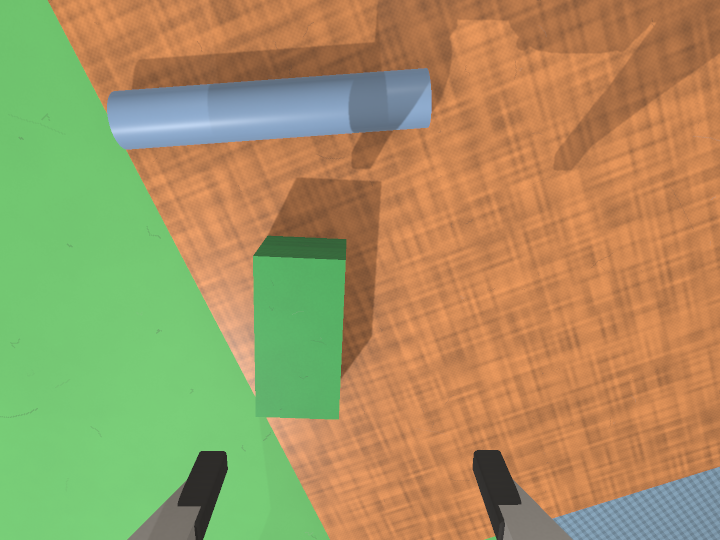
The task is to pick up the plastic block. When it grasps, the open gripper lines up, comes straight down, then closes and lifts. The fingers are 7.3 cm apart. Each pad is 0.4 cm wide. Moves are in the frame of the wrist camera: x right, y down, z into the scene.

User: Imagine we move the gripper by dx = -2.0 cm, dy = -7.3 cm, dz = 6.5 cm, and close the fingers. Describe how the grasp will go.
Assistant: The fingers miss it, and close on air.

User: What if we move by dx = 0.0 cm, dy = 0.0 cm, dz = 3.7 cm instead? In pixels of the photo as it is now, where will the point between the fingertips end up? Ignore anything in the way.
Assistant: [352, 421]
